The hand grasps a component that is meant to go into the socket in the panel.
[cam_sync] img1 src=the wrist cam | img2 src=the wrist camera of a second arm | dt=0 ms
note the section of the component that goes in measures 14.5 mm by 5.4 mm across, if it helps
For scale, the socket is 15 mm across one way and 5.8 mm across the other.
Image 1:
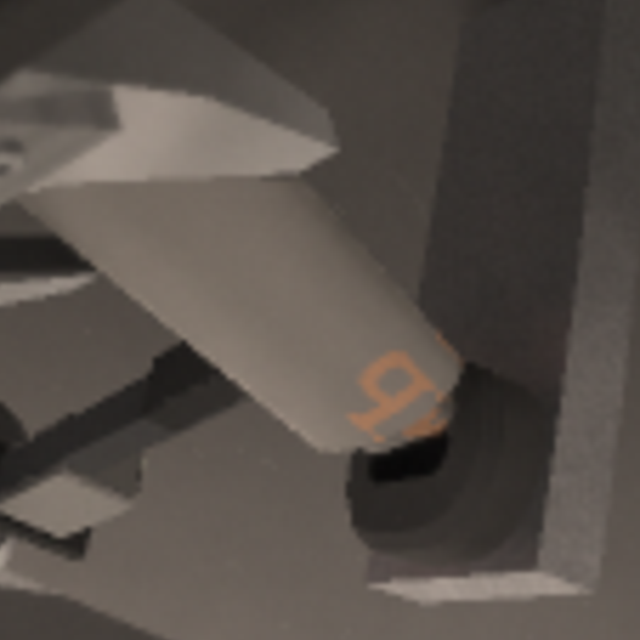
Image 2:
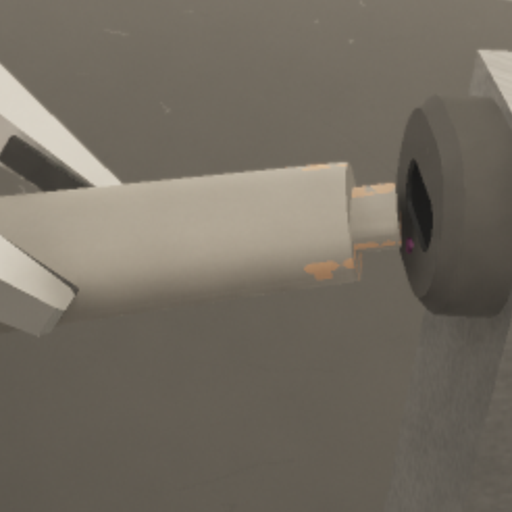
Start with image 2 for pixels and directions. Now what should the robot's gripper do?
Tilt the component's tail end 10 degrees up in the image and 14 degrees toward the camera, pivoting on its tip. Turn it 14 degrees clockwise, as seen from its tail end. Move the component 1.4 mm up in the image and 3.1 mm toward the camera. Then slide it straight in.
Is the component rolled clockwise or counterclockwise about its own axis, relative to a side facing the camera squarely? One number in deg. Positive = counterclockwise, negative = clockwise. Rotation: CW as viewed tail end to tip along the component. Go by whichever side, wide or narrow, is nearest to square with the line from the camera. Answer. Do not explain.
-18
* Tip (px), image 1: [410, 427]
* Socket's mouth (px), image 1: [406, 454]
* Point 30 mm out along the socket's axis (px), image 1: [207, 374]
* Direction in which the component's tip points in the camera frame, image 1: [0.68, 0.65, 0.33]
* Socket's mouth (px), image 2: [418, 204]
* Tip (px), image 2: [398, 214]
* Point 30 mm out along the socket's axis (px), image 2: [176, 191]
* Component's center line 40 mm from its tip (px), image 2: [97, 251]
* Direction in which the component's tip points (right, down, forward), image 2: [0.97, -0.14, -0.21]
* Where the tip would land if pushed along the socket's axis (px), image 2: [412, 214]
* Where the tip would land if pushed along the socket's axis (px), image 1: [420, 431]
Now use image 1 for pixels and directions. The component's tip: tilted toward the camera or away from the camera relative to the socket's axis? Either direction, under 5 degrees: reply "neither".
neither
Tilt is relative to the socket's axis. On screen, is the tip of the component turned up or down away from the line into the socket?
down
